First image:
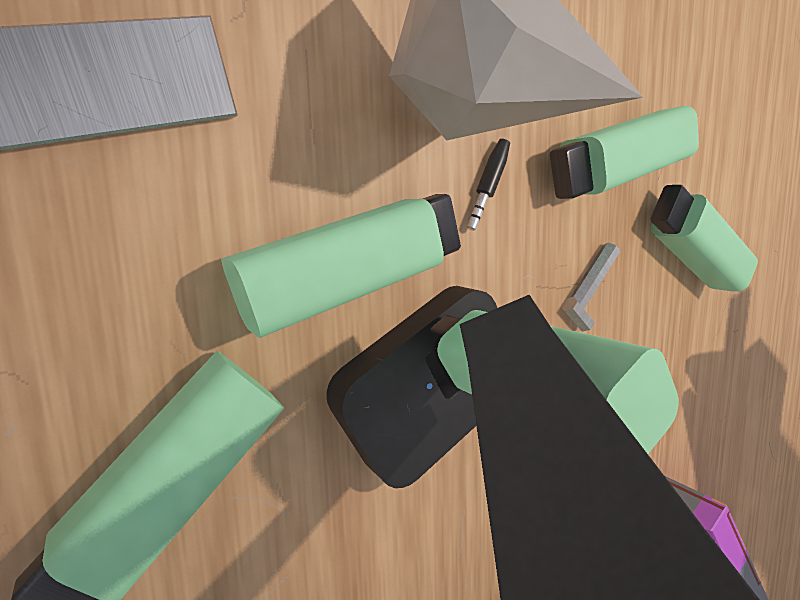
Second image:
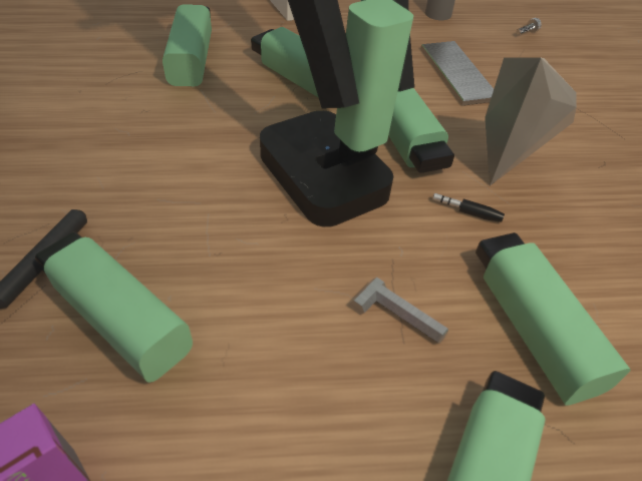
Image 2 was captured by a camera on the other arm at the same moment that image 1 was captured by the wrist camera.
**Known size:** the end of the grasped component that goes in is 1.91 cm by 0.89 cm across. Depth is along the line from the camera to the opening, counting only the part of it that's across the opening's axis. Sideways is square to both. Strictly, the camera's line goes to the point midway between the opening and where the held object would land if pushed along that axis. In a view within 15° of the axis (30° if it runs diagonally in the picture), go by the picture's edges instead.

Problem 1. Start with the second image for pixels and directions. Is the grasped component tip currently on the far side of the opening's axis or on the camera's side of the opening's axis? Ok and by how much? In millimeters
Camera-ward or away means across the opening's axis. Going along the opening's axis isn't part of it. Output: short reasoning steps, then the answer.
The second image: tip at (357, 153), opening at (335, 157)
The first image: tip at (449, 343), opening at (446, 371)
Let g be the gap along the axis, d the offset away from the second image's camera, and s the offset to the right in the second image
s ≈ 10.6 mm
In the second image it looks 2.7 mm out along the axis: 0.77 g + 0.64 d - 0.02 s = 2.7
In the first image it looks -2.8 mm out along the axis: 0.64 g - 0.71 d - 0.28 s = -2.8
Solving: g = 2.3 mm, d = 1.8 mm
Answer: Far side, 1.8 mm
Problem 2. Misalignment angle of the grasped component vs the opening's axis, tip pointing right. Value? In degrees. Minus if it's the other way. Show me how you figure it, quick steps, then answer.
Tip at (357, 153)
50 mm back along its center line: (373, 60)
If it were straight, that would be at (369, 61)
The difference has a component of 3.8 px right
At about 2.38 px/mm, that's 3.8 / 2.38 = 1.6 mm
Its back end leans asin(1.6 / 50) = 2° that way, so its tip points left
Answer: -2
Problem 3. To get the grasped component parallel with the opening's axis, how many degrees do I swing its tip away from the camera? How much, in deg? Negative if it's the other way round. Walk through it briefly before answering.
Tip at (357, 153)
50 mm back along its center line: (373, 60)
If it were straight, that would be at (369, 61)
The difference has a component of 1.1 px away from the camera
At about 1.25 px/mm, that's 1.1 / 1.25 = 0.9 mm
Its back end leans asin(0.9 / 50) = 1° that way, so its tip points towards the camera
Answer: 1
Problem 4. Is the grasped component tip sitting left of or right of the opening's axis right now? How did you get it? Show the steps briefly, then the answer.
Tip at (357, 153), opening at (335, 157)
Gap along the axis ≈ 2.3 mm
Pushed straight in, it lands at (357, 157)
Its miss has a component of 21.4 px right
Scale that way ≈ 2.02 px/mm
Offset = 21.4 / 2.02 = 10.6 mm
Answer: Right
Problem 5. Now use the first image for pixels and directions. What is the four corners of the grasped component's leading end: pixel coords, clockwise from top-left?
(428, 329), (446, 314), (469, 355), (452, 371)
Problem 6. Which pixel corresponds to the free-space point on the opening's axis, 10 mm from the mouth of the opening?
(464, 380)
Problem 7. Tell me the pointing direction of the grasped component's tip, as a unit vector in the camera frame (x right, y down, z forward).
[-0.50, -0.12, 0.86]
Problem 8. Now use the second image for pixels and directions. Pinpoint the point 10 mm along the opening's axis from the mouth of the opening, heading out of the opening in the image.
(337, 141)
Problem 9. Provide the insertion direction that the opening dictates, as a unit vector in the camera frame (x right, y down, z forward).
[-0.04, 0.65, 0.75]
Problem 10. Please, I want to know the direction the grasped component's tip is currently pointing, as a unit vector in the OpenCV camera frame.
[-0.08, 0.66, 0.74]
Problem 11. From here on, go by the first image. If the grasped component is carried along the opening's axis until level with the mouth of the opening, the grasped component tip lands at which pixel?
(445, 341)
